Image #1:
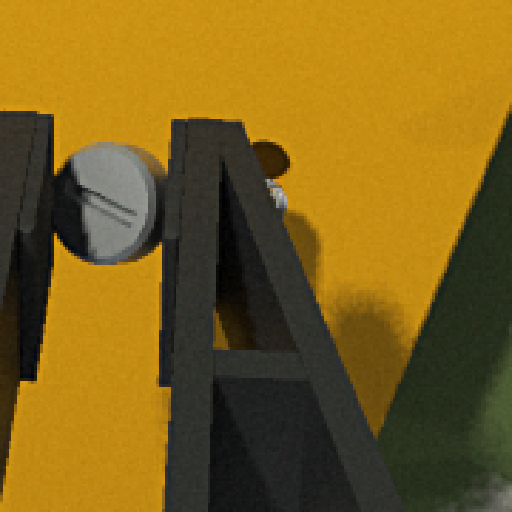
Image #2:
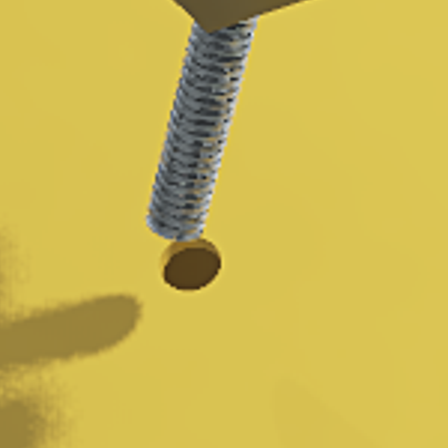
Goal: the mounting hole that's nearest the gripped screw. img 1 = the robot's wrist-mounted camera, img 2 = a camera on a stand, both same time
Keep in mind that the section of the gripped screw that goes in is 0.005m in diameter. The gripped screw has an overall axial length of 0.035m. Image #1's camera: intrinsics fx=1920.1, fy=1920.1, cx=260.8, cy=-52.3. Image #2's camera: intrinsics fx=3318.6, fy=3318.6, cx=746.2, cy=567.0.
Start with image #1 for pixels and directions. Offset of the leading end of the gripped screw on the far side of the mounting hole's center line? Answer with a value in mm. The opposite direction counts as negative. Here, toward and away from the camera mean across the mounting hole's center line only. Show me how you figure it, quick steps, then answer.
Image #1: tip at x=264, y=204, mounting hole at x=264, y=165
Image #2: tip at x=173, y=226, mounting hole at x=190, y=263
Let g be the gap along the axis, d the offset away from image #1's camera, and s the offset to the right in image #1
s ≈ 0.6 mm
In image #1 it looks 3.7 mm out along the axis: 0.46 g + 0.89 d = 3.7
In image #2 it looks -0.3 mm across the axis (right is positive): -0.99 d - 0.12 s = -0.3
Solving: g = 7.6 mm, d = 0.2 mm
=> +0.2
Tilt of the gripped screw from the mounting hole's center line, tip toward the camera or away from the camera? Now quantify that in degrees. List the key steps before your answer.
Tip at x=264, y=204
30 mm back along its center line: x=126, y=203
If it were straight, that would be at x=240, y=382
The difference has a component of 129.9 px toward the camera
At about 10.82 px/mm, that's 129.9 / 10.82 = 12.0 mm
Its back end leans asin(12.0 / 30) = 24° that way, so its tip points away from the camera
=> away, 24 degrees
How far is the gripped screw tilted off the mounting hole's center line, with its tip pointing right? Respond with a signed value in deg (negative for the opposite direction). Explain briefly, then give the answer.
Tip at x=264, y=204
30 mm back along its center line: x=126, y=203
If it were straight, that would be at x=240, y=382
The difference has a component of 138.0 px left
At about 12.45 px/mm, that's 138.0 / 12.45 = 11.1 mm
Its back end leans asin(11.1 / 30) = 22° that way, so its tip points right
=> +22
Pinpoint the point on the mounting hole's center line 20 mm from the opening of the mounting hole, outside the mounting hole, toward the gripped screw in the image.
x=249, y=268
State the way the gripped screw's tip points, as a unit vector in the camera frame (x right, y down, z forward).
[0.37, 0.13, 0.92]
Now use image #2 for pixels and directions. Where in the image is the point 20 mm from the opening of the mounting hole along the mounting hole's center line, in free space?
x=150, y=141
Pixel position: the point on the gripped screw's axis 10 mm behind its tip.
x=198, y=126
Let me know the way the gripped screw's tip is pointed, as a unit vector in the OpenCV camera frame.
[-0.31, 0.75, 0.59]
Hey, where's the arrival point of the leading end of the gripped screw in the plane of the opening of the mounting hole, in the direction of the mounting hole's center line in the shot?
x=188, y=270
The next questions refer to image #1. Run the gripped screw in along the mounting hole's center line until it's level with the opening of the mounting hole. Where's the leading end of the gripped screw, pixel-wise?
x=269, y=168
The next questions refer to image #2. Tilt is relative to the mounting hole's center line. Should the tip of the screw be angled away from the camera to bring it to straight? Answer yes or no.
yes
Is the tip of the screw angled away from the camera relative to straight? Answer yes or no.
no
